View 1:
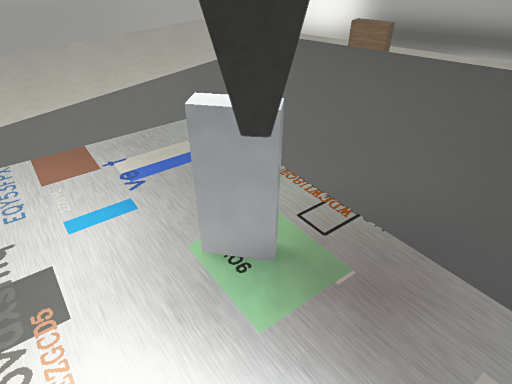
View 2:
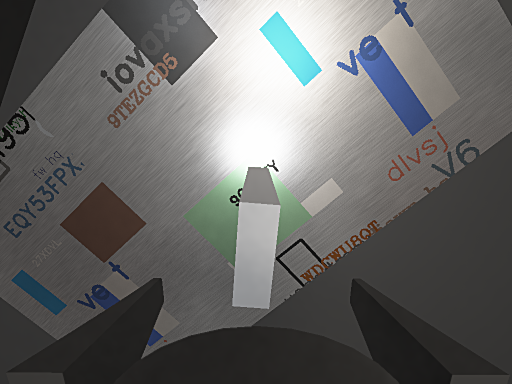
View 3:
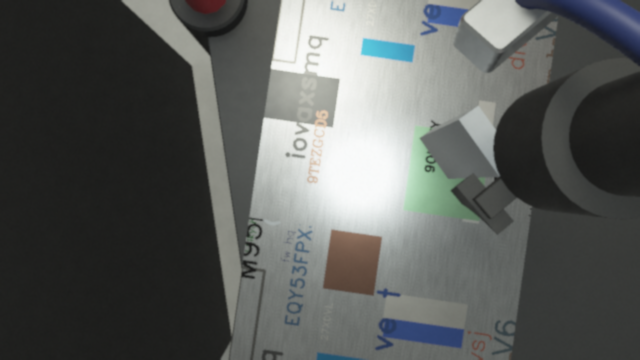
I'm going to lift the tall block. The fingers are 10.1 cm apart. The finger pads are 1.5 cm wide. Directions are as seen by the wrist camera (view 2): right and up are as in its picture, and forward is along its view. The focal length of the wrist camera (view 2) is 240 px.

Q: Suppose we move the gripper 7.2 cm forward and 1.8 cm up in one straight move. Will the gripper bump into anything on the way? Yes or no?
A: Yes

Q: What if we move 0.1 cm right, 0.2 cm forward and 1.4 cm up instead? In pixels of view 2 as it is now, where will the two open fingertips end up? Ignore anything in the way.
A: (166, 263) and (351, 263)

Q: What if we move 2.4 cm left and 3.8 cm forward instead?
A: (149, 267) and (294, 268)
